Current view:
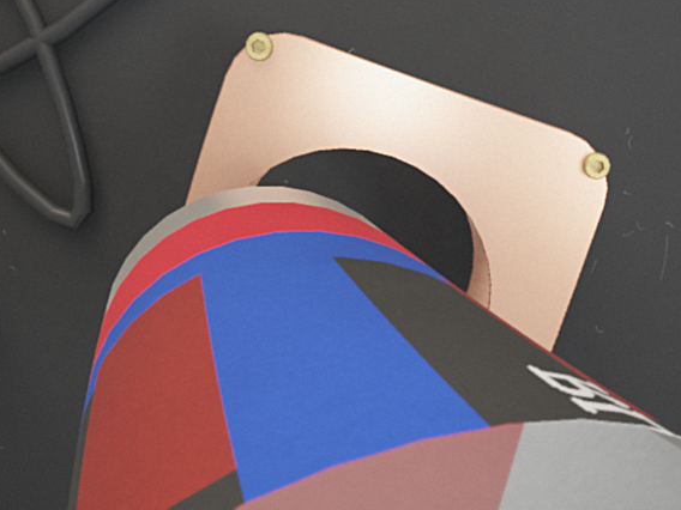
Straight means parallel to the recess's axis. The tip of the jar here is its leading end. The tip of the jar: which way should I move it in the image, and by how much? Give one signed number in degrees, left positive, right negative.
-16.3°
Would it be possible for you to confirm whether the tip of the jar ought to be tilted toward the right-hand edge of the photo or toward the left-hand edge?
It ought to be tilted toward the right-hand edge.
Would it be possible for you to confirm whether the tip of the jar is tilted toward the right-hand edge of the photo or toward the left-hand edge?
It is tilted toward the left-hand edge.
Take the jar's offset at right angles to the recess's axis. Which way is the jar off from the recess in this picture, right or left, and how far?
Left, 12.6 mm
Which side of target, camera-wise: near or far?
Far.
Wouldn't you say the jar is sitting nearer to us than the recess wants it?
No
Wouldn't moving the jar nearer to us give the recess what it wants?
Yes
